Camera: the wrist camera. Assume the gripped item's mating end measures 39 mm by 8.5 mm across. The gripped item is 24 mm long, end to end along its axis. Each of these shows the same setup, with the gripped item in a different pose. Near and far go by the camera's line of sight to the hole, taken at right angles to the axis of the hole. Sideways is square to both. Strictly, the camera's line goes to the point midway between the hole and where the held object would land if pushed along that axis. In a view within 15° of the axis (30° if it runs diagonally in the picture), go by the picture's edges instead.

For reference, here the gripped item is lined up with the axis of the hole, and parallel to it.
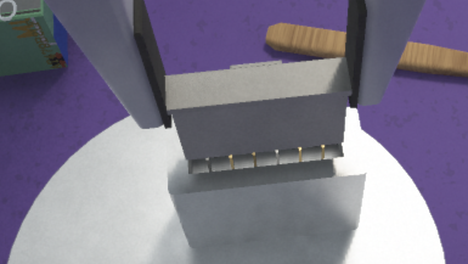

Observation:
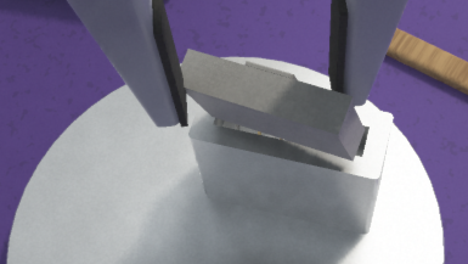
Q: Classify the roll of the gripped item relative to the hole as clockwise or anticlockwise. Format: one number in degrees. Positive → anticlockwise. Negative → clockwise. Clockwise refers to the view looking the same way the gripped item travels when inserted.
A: -8.3
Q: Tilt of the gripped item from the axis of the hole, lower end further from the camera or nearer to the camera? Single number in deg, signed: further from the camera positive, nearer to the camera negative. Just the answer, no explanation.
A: 12.0
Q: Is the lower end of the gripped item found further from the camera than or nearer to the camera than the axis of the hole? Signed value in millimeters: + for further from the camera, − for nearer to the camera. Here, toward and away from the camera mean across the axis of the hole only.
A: -3
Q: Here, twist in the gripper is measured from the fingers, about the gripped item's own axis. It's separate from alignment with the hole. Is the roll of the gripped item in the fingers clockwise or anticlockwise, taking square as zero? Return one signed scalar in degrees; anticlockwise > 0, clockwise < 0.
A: -28.0
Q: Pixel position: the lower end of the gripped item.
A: (286, 123)
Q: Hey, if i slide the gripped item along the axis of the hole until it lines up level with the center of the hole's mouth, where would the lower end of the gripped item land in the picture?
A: (287, 135)

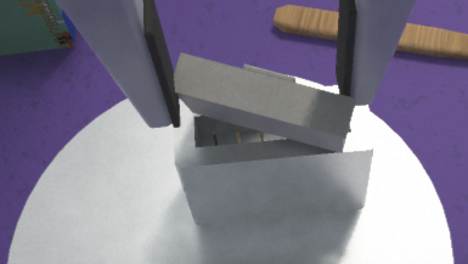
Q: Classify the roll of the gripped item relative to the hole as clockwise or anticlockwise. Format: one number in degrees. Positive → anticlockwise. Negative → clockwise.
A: -22.2
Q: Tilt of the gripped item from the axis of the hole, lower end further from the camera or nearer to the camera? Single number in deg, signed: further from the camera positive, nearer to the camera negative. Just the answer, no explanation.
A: 19.0
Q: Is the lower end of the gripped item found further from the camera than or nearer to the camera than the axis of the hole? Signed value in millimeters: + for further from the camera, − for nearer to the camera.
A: 0
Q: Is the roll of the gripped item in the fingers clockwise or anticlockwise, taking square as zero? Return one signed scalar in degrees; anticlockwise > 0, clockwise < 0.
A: -22.3
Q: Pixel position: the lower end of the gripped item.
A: (271, 117)
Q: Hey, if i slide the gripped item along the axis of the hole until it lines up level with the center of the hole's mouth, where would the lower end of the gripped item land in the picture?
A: (272, 124)

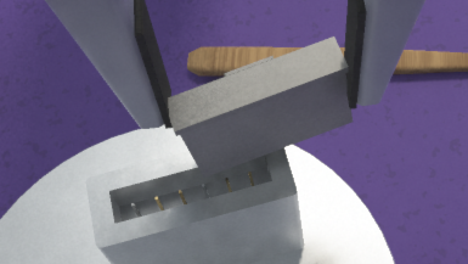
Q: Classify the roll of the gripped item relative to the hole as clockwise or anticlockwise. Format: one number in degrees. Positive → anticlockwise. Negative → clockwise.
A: 3.8
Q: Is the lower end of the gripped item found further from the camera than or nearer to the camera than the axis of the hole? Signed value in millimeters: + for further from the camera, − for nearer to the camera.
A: 5
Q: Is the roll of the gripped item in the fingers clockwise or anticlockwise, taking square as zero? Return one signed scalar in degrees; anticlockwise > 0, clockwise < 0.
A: 12.5
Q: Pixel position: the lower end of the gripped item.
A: (273, 136)
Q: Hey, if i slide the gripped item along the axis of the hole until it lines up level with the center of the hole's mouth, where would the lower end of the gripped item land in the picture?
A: (275, 145)

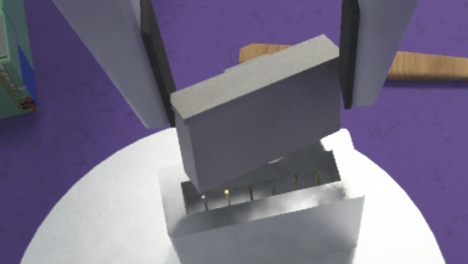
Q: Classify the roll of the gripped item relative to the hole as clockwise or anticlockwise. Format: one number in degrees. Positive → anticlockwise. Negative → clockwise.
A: 18.5
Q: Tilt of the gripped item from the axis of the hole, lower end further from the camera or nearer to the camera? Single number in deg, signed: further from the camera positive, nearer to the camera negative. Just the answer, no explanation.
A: -17.2
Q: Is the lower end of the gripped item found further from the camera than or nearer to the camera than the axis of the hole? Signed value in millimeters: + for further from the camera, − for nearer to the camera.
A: 4
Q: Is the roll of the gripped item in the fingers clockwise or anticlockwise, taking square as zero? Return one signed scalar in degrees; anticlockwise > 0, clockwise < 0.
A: 25.4
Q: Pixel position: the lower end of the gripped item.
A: (264, 151)
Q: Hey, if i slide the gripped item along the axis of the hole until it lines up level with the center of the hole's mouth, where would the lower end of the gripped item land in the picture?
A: (265, 167)

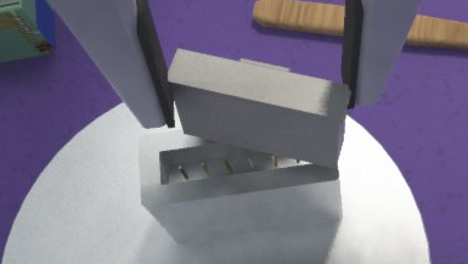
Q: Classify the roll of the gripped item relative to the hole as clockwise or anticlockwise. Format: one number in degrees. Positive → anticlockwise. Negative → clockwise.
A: -21.5
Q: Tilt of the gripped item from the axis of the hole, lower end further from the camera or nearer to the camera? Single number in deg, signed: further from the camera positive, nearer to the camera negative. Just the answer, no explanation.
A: -5.3
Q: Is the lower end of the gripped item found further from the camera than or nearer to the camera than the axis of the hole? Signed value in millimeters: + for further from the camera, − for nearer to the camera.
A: 0
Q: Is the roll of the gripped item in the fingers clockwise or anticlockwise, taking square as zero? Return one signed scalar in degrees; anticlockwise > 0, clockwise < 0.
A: -21.5
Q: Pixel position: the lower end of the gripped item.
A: (264, 137)
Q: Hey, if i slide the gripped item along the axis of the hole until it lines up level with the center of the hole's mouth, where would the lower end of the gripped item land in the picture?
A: (266, 144)

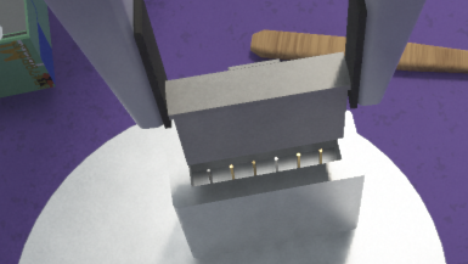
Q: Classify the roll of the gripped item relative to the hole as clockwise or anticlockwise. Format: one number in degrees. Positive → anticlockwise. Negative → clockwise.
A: 0.0
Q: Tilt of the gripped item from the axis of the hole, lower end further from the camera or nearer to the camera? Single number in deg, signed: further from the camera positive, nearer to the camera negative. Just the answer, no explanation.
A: -0.5
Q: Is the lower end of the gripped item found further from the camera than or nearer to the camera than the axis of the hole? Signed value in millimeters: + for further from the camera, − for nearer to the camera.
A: 0
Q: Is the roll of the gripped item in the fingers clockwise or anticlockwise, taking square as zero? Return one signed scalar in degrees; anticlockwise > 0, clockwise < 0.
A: 4.2
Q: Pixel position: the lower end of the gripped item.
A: (263, 137)
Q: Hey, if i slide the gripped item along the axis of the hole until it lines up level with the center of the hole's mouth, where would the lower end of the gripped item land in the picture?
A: (265, 157)

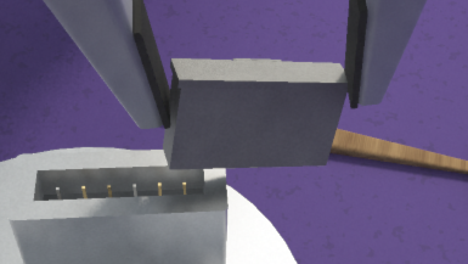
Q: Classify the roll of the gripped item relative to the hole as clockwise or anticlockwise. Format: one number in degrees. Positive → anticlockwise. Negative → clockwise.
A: 9.2
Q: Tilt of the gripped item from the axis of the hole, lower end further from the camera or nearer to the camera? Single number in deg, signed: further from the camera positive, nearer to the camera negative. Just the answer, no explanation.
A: -13.6
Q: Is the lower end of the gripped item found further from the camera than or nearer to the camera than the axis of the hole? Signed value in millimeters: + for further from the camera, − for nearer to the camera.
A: 1
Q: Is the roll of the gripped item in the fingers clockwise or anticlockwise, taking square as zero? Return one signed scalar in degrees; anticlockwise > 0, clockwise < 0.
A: 12.8
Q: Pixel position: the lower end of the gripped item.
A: (246, 157)
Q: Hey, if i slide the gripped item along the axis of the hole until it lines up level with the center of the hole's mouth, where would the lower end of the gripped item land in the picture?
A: (245, 174)
